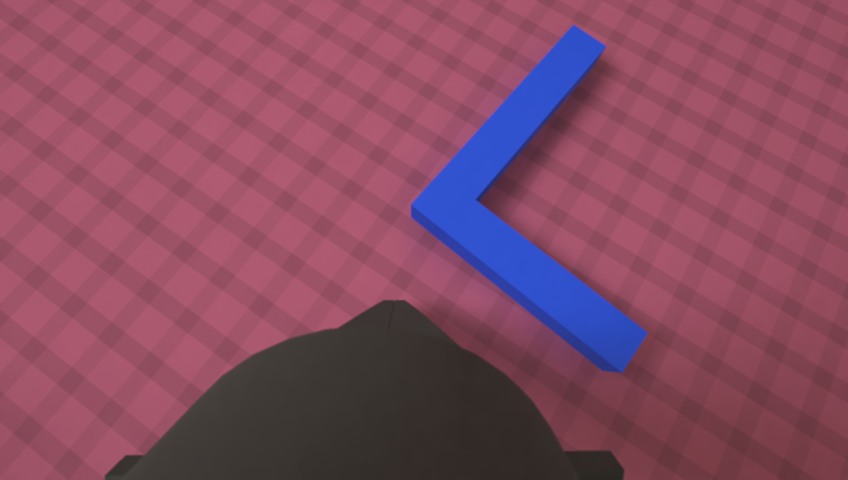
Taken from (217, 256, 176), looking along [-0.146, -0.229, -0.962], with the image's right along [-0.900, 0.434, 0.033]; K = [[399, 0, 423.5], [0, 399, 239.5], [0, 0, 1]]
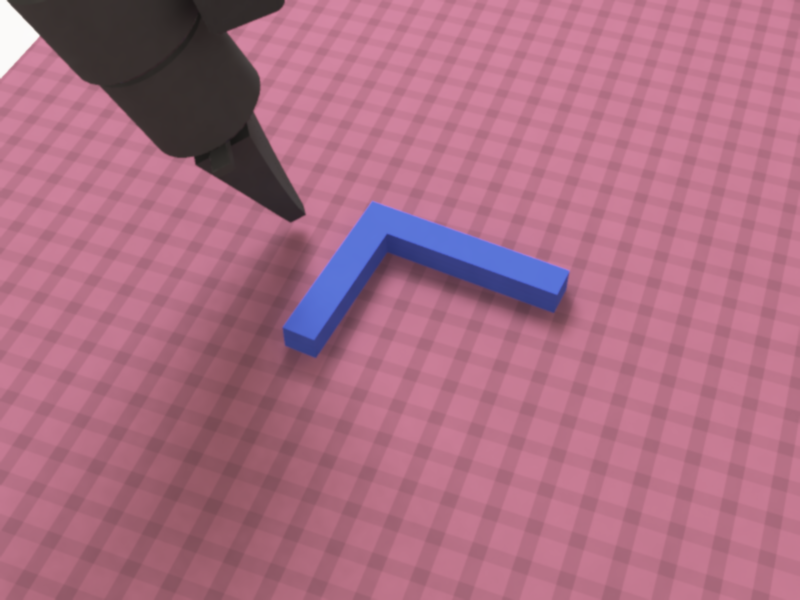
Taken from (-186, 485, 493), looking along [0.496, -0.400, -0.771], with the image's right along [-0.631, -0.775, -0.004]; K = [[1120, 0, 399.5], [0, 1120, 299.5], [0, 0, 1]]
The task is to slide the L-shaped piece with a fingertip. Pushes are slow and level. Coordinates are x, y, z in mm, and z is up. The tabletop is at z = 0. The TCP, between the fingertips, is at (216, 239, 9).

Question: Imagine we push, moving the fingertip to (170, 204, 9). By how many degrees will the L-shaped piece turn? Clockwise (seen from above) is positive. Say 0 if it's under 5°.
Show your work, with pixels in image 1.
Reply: The push goes from (394, 311) to (455, 196).
In image 1, it goes mostly up.
The center of mass is at (521, 189).
The push's line passes left of the center of mass.
Pushing up, left of the center of mass, turns it clockwise.
Answer: 12

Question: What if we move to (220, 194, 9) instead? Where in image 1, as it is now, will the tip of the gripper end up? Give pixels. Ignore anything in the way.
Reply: (342, 221)
